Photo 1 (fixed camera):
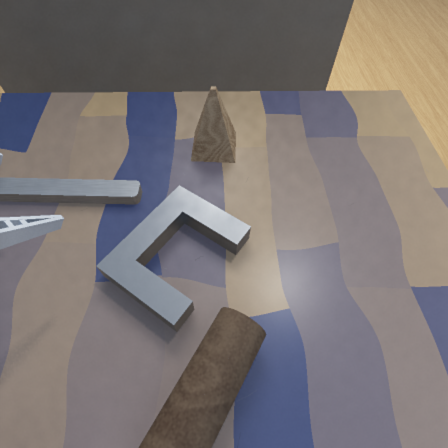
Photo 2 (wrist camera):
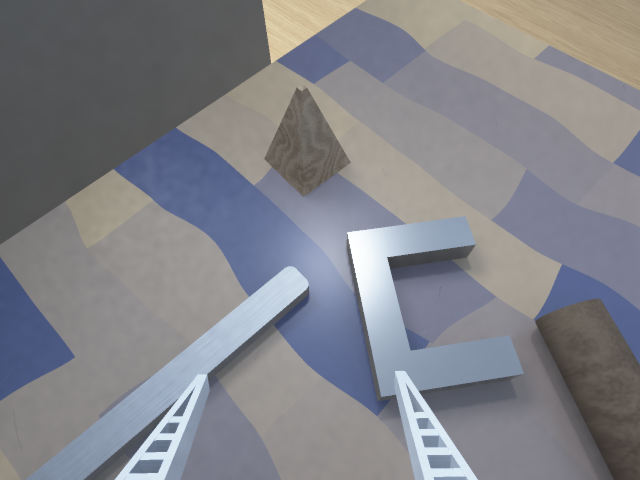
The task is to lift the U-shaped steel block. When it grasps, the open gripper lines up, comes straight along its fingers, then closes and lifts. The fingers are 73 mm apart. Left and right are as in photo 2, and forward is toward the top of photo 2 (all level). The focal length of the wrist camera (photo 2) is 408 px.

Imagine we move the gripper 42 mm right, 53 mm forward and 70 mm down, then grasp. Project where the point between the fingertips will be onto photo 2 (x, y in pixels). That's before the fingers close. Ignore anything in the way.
(379, 307)

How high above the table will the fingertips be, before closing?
11 mm

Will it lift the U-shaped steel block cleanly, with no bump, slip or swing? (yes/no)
yes

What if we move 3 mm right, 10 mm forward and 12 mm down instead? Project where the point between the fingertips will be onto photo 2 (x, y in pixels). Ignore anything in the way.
(310, 359)

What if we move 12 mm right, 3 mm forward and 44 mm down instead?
(330, 388)

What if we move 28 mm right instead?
(374, 380)

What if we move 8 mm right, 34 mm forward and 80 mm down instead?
(324, 343)
